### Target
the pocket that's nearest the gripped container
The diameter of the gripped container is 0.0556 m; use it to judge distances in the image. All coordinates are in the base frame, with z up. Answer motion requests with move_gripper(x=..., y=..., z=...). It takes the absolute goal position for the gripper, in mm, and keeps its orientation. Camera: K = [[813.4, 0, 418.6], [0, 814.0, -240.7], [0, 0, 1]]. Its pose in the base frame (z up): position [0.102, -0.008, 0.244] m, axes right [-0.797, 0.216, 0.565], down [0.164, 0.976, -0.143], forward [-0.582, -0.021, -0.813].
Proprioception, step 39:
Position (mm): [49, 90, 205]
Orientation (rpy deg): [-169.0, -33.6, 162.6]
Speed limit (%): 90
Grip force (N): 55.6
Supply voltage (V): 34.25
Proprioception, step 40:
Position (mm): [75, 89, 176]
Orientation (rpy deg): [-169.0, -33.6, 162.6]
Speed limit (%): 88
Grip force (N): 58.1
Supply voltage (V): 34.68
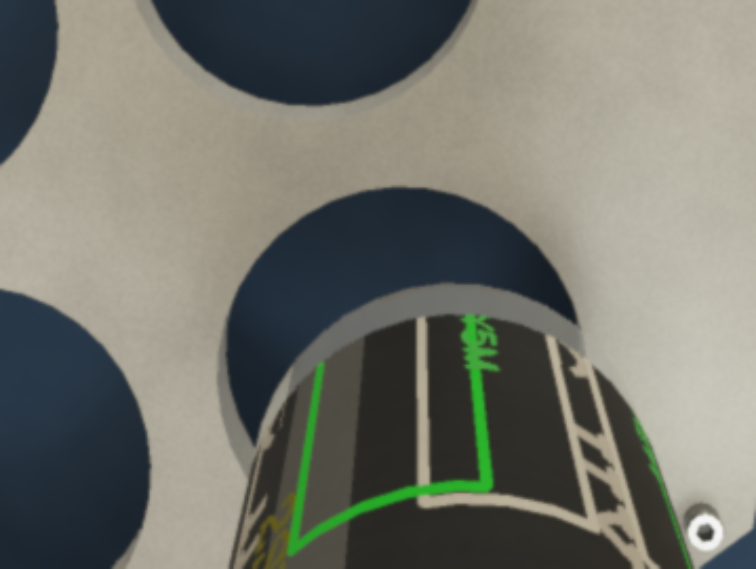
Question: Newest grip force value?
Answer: 58.1 N

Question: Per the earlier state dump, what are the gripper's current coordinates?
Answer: [75, 89, 176]

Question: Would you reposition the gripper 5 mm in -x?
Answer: move_gripper(x=70, y=89, z=176)
